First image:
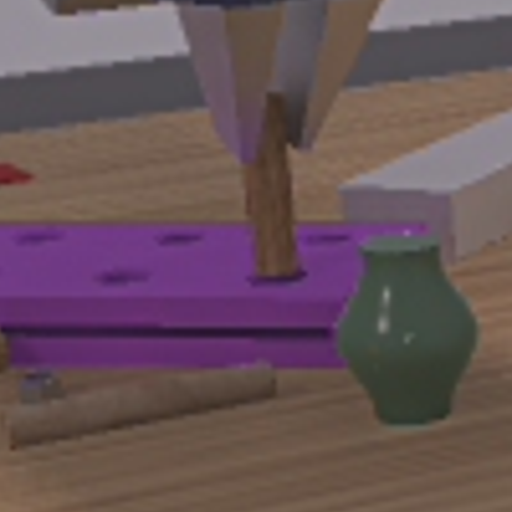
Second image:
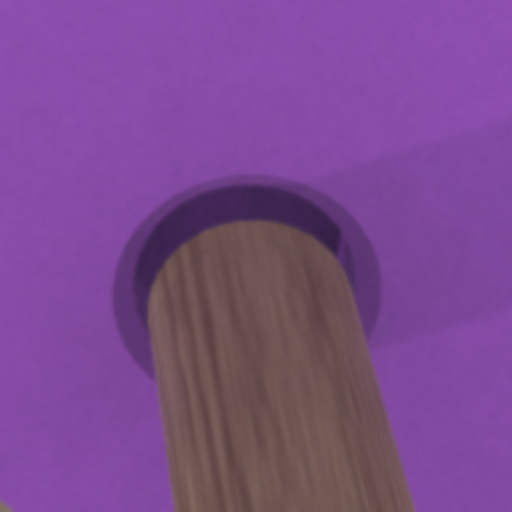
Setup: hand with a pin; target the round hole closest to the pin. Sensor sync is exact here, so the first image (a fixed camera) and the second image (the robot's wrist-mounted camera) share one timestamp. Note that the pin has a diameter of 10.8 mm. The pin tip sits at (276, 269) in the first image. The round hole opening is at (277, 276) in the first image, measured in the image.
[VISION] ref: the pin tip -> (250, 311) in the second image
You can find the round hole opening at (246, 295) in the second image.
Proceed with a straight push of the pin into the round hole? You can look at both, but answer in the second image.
Yes. It's lined up and straight, so slide it straight in.
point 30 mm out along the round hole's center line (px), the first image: (264, 149)
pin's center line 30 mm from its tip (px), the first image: (263, 141)
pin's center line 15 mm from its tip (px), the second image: (284, 471)
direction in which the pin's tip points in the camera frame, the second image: [0.04, -0.35, 0.94]
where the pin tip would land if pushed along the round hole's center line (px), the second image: (246, 294)
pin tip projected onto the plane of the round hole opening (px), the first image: (277, 276)
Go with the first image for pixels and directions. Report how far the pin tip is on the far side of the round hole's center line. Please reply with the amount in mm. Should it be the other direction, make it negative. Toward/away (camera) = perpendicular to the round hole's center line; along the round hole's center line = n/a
0
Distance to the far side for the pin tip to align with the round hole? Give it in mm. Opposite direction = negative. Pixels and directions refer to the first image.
0
